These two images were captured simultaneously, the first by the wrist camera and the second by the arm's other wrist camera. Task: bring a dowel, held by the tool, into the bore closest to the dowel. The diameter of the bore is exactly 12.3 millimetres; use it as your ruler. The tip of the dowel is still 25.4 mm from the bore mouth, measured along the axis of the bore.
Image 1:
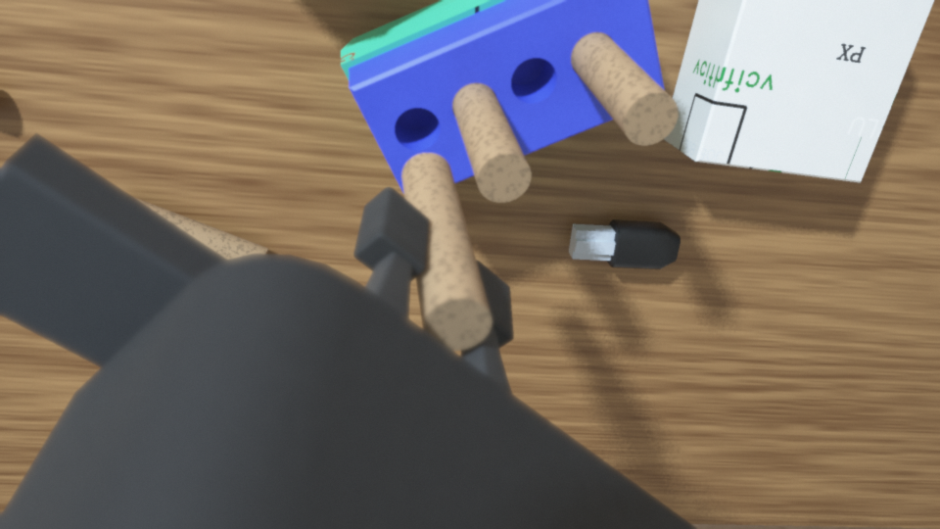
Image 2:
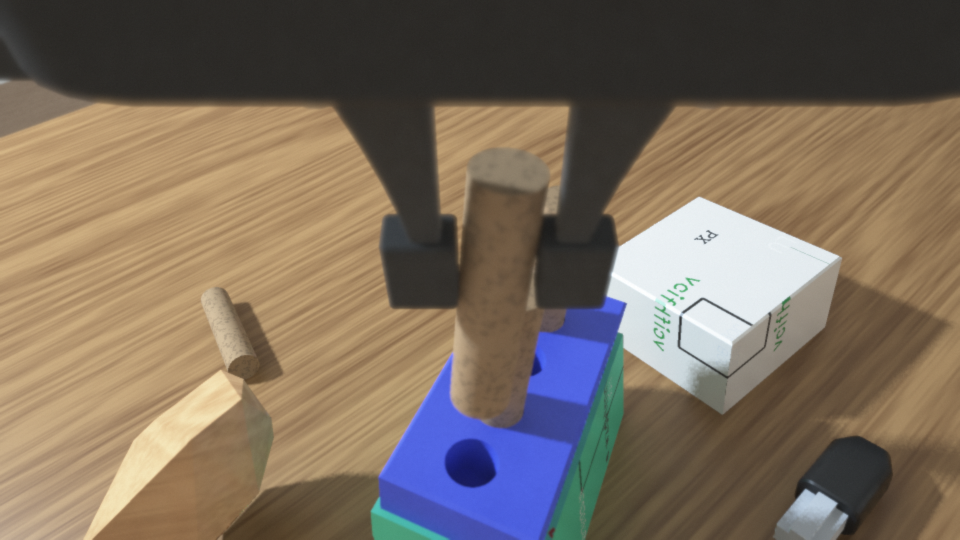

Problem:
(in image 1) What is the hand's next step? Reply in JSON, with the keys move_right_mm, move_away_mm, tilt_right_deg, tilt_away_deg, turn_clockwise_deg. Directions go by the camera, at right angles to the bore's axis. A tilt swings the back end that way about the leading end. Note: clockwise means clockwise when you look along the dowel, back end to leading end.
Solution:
{"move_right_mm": 0.0, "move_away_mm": 0.0, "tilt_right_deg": 0, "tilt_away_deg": 0, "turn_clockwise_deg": 0}
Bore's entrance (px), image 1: (417, 129)
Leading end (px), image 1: (426, 175)
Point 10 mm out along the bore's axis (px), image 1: (420, 146)
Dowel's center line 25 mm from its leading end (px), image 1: (438, 234)
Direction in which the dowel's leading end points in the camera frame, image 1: [-0.15, -0.59, 0.79]
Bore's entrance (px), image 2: (471, 462)
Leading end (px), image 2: (480, 394)
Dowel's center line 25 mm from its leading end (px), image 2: (491, 306)
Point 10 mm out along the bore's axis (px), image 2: (474, 437)
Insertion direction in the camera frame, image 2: [-0.08, 0.73, 0.68]
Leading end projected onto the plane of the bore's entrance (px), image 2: (471, 462)
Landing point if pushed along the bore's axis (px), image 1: (417, 129)
